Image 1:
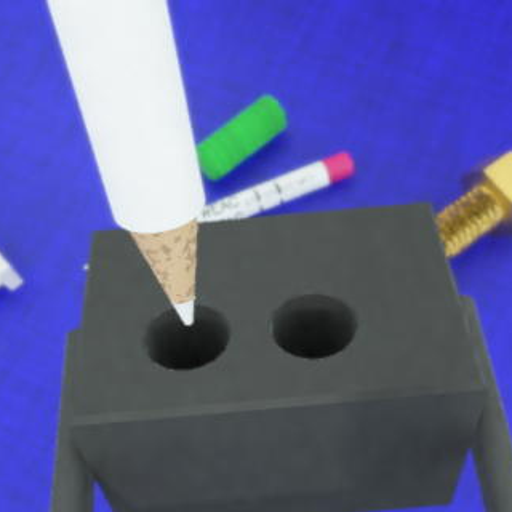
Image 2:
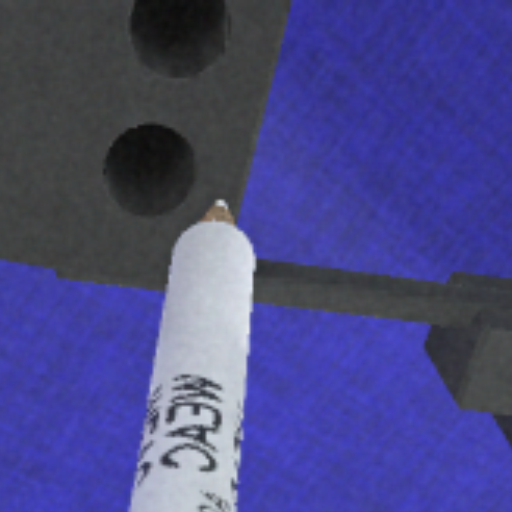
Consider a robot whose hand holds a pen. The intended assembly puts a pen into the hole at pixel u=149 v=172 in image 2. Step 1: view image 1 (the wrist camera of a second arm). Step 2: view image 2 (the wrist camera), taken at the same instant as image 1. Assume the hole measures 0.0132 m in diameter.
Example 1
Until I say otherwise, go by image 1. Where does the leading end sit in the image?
(188, 322)
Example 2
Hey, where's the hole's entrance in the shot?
(186, 334)
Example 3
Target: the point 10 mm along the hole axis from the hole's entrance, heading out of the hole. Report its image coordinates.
(175, 289)
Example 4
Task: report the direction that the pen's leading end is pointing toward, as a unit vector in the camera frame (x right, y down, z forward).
[0.10, 0.69, 0.72]
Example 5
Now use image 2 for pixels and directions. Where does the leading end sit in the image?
(220, 203)
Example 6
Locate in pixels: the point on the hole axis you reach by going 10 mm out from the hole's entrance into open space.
(153, 200)
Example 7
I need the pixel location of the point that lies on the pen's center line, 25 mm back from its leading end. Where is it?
(209, 288)
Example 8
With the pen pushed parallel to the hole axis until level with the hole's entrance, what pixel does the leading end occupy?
(212, 167)
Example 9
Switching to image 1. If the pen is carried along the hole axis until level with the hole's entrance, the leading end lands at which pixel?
(201, 378)
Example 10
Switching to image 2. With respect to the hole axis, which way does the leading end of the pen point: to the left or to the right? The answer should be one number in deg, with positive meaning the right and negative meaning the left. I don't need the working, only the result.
+8
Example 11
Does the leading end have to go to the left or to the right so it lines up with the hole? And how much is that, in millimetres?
8.9 mm left
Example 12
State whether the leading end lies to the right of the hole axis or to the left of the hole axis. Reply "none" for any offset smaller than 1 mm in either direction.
Right
